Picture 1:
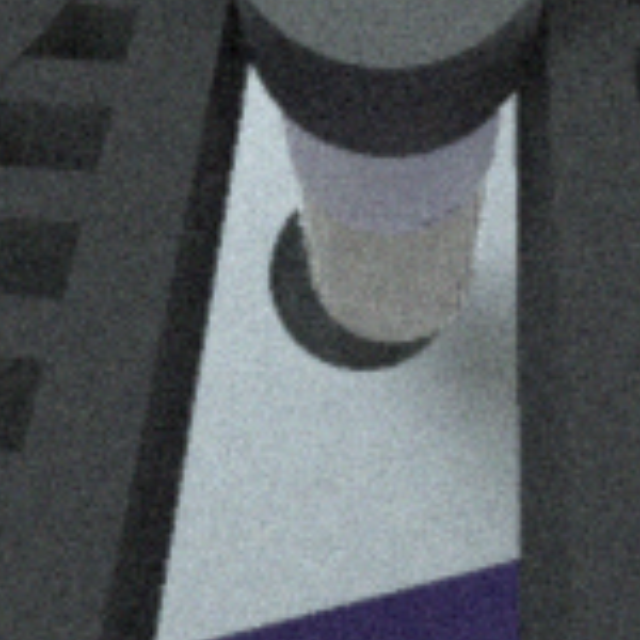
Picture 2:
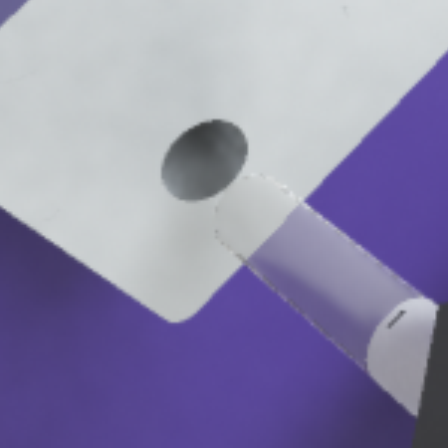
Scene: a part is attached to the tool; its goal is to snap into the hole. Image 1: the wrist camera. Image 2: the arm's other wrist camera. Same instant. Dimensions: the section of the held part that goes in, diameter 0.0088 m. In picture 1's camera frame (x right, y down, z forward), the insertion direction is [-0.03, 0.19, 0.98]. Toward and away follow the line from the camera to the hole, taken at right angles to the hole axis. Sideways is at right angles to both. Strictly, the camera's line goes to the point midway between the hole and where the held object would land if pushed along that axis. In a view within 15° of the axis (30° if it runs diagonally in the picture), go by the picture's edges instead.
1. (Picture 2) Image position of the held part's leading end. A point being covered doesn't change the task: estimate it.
(244, 208)

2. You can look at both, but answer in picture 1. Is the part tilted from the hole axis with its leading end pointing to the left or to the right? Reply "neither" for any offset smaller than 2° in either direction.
neither

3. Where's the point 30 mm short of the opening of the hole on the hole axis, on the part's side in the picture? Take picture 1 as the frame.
(365, 245)

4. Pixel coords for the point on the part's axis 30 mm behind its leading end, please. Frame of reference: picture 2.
(407, 343)

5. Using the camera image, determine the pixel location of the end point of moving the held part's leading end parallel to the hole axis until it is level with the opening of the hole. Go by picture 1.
(391, 268)

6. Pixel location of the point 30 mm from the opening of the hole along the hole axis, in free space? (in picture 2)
(323, 313)

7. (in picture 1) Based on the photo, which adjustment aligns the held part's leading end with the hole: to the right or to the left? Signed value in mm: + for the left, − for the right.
+1.5

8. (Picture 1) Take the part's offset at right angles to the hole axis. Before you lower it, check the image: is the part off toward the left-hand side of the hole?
No

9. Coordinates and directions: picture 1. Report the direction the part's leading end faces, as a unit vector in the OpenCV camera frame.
[-0.02, 0.32, 0.95]

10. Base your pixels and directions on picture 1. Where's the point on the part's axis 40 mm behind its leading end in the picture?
(391, 66)

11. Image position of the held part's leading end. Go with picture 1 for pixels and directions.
(393, 260)

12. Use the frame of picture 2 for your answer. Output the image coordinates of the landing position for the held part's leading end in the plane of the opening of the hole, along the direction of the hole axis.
(212, 167)

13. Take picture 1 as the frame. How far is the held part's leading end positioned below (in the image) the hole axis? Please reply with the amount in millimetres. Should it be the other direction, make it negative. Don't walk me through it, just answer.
-0.3

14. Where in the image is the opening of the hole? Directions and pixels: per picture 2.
(205, 160)

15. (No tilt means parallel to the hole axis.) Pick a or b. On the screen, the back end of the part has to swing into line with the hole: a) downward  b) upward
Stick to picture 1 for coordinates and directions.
a

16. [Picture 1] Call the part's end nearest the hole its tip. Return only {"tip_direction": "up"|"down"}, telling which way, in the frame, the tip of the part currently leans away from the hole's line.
{"tip_direction": "down"}

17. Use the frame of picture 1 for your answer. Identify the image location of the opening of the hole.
(363, 274)
